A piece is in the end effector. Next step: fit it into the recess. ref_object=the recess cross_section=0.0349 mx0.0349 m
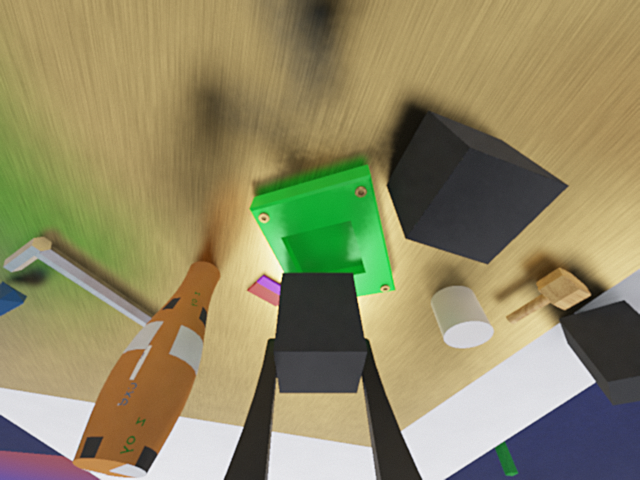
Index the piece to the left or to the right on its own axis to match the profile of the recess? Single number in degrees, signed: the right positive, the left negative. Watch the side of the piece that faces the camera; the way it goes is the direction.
-19

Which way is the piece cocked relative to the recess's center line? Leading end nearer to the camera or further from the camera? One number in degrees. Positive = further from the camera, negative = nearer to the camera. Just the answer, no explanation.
0

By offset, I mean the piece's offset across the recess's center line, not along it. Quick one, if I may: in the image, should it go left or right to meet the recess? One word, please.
right

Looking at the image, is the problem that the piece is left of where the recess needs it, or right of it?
It's left of it.

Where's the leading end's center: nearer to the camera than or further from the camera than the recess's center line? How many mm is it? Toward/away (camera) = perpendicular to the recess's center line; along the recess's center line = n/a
17.0 mm further

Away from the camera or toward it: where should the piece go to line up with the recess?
Toward it

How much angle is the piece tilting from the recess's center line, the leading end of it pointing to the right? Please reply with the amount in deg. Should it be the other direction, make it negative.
-3

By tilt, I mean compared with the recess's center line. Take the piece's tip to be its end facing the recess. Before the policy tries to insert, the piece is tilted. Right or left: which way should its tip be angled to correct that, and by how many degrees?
Right, 3 degrees

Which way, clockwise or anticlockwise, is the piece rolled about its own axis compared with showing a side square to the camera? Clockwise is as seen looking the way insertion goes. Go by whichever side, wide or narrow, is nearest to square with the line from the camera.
clockwise
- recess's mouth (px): [325, 255]
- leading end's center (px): [316, 296]
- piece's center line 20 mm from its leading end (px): [317, 330]
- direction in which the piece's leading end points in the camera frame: [0.00, -0.62, 0.79]

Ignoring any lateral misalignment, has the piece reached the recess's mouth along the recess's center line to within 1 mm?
no
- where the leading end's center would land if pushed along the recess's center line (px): [317, 279]
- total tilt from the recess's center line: 3 degrees
